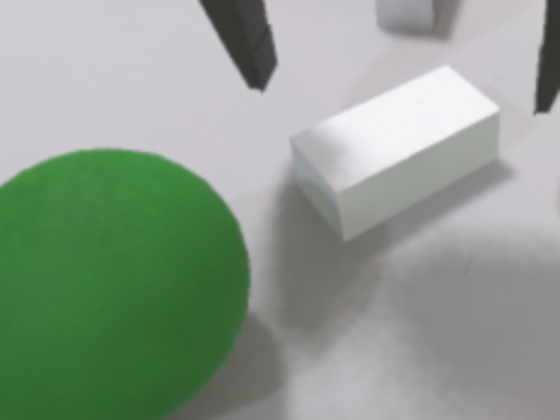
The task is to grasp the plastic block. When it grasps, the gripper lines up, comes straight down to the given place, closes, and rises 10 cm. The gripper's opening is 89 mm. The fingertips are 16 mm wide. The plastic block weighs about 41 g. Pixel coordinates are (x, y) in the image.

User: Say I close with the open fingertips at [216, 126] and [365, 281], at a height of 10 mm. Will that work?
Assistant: No.
